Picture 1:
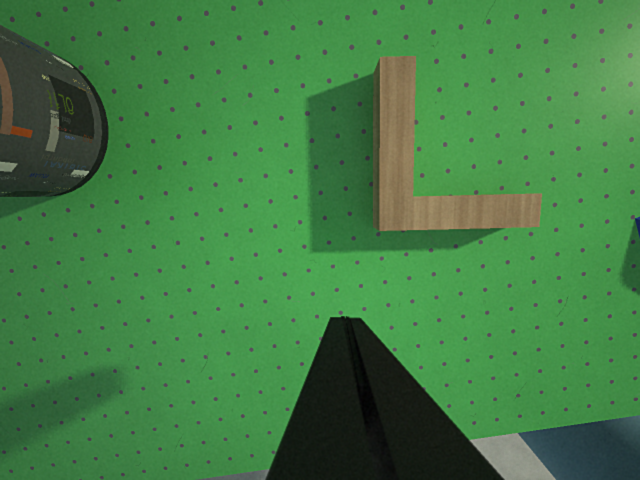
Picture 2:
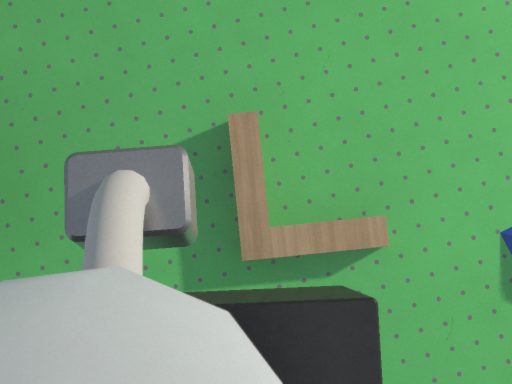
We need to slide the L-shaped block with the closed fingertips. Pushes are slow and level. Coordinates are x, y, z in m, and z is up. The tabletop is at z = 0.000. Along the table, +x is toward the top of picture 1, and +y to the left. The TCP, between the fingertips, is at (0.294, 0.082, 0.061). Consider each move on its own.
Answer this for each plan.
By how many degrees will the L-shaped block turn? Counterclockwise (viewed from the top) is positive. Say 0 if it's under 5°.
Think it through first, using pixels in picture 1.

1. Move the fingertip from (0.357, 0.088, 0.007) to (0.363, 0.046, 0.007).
Center of mass: (425, 177)
Path: (325, 169) to (408, 158)
Looking along the push, its line passes 0.011 m left of the center of mass.
Pushing on the left turns it clockwise.
Answer: -6

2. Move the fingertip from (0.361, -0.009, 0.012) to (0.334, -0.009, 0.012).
Center of mass: (425, 177)
Path: (521, 161) to (517, 215)
Looking along the push, its line passes 0.046 m left of the center of mass.
Pushing on the left turns it clockwise.
Answer: -18

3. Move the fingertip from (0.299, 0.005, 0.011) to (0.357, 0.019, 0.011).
Center of mass: (425, 177)
Path: (482, 283) to (464, 169)
Looking along the push, its line passes 0.019 m right of the center of mass.
Pushing on the right turns it counterclockwise.
Answer: 25
